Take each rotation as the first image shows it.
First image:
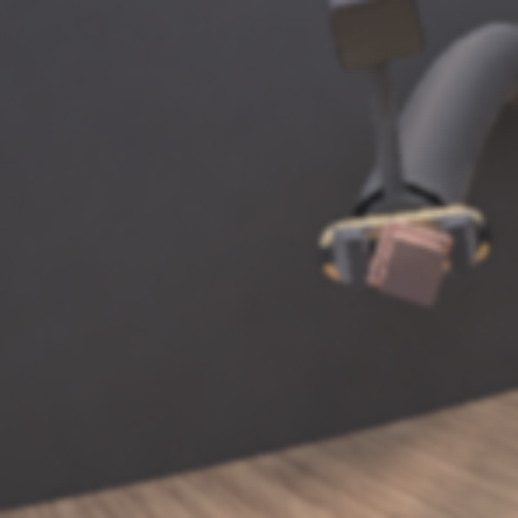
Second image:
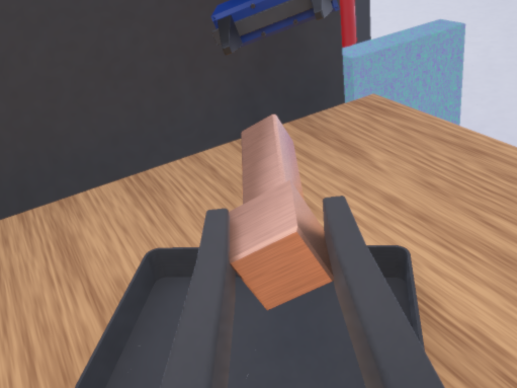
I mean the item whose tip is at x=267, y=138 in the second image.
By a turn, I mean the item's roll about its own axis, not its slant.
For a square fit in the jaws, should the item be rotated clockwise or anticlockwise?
Anticlockwise

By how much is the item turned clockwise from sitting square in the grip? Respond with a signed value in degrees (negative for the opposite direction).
+25
